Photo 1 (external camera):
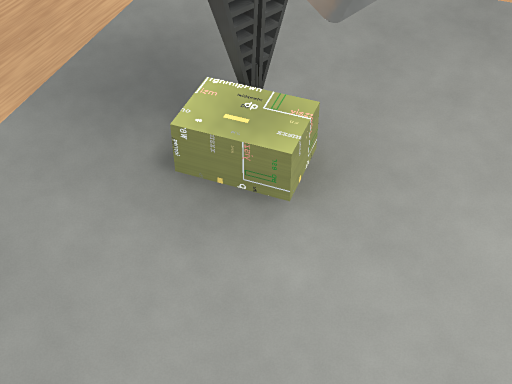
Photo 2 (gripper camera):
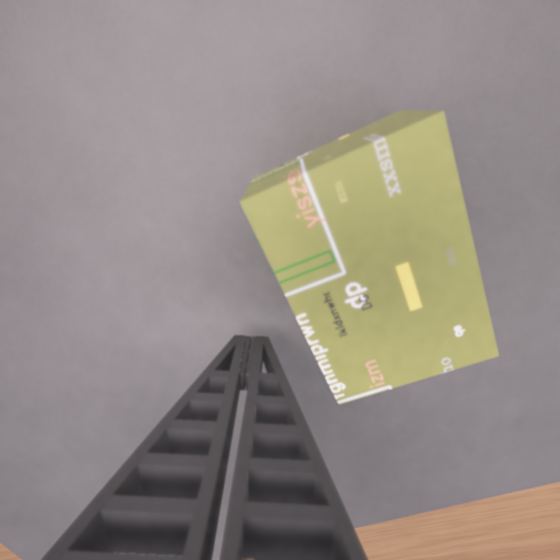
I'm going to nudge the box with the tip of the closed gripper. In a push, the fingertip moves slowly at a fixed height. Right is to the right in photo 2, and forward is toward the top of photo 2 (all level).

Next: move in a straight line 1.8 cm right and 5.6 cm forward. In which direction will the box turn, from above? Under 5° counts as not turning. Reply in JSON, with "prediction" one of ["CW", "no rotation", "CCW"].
{"prediction": "CW"}
